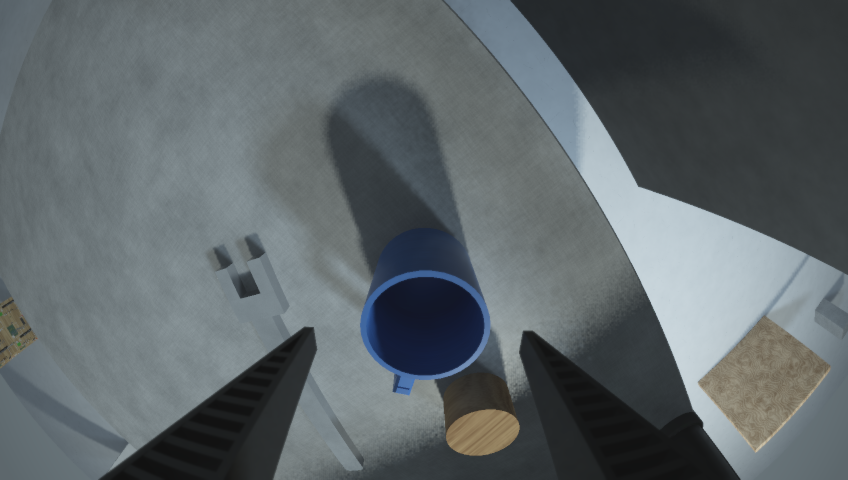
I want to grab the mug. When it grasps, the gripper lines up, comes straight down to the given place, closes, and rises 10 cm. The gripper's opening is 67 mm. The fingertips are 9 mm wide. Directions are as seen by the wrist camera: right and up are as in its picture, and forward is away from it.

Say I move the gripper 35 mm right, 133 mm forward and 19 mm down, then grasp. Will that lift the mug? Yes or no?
Yes
